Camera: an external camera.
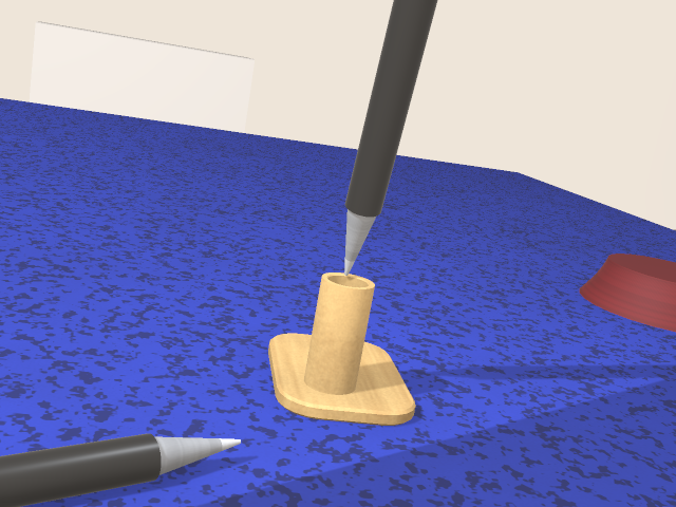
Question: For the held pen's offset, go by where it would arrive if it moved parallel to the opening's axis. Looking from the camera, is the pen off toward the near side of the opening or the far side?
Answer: Far side
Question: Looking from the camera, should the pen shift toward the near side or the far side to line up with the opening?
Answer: Near side
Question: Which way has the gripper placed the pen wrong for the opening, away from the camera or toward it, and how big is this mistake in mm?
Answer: Away from the camera, 5.1 mm.
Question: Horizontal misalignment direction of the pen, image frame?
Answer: left
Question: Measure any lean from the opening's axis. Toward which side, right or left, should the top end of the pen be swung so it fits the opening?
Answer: left
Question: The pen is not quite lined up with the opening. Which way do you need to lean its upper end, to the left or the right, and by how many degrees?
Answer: To the left, 3°
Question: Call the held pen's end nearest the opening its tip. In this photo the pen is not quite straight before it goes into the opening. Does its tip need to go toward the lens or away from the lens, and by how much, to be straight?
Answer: Toward the lens, 18°
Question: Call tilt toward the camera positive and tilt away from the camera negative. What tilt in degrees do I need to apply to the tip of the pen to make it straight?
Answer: +18°
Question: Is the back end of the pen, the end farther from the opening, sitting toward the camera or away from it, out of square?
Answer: Toward the camera
